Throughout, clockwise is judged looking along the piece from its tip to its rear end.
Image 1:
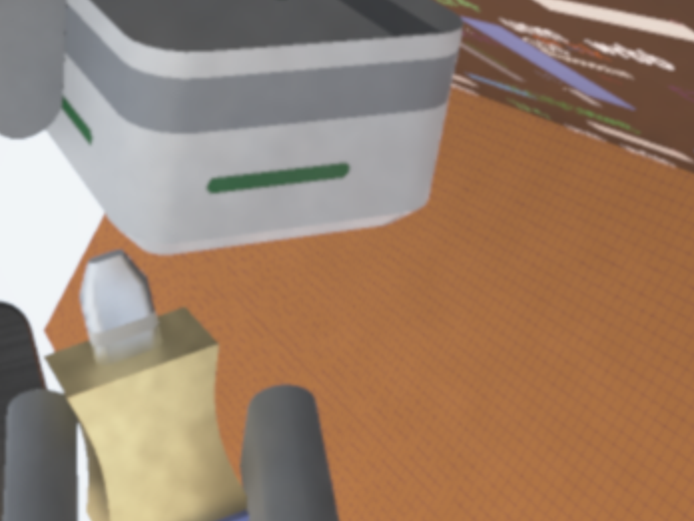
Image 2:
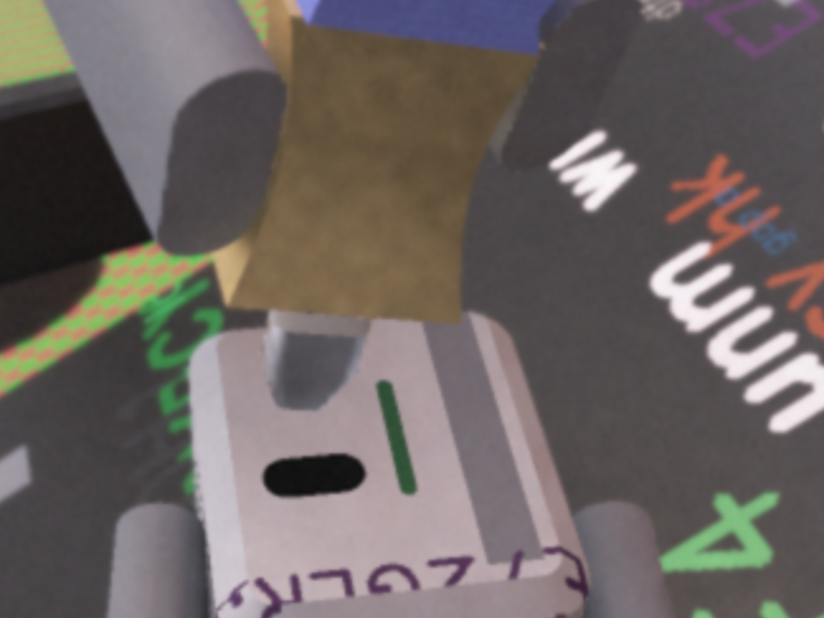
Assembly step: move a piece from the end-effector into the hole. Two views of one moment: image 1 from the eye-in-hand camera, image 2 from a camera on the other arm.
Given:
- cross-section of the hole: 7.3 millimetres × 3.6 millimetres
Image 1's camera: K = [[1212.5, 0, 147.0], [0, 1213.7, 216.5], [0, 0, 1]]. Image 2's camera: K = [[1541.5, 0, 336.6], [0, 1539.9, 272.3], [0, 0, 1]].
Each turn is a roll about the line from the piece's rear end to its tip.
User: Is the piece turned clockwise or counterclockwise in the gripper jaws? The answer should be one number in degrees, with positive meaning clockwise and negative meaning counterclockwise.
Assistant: -15
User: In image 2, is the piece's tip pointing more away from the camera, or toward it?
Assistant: Away
